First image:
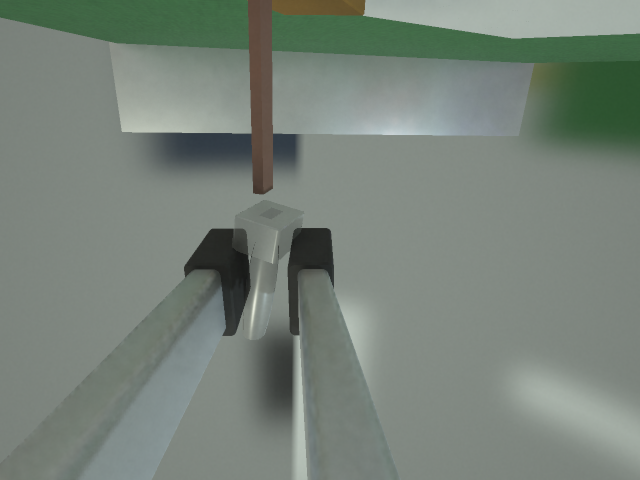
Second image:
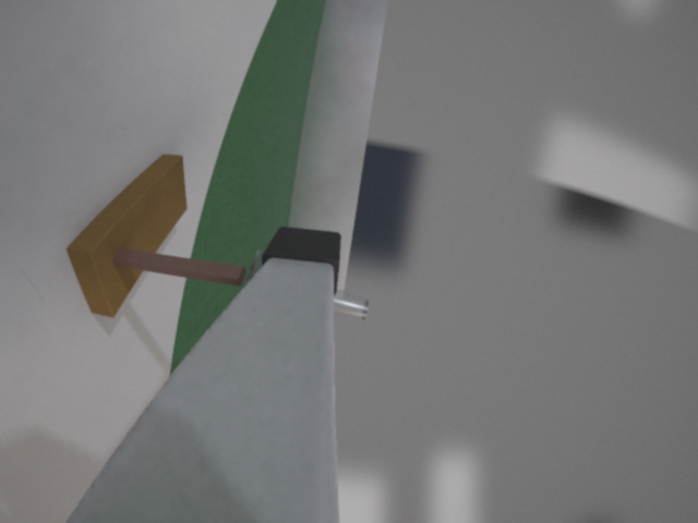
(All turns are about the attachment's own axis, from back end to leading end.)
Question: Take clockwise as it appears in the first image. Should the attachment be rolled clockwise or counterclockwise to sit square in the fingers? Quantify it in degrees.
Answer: 20 degrees counterclockwise
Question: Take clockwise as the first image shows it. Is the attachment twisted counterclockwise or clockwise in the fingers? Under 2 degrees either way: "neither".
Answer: clockwise
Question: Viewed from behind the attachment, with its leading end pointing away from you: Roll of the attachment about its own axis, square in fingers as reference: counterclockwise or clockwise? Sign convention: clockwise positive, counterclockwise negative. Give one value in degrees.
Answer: -20
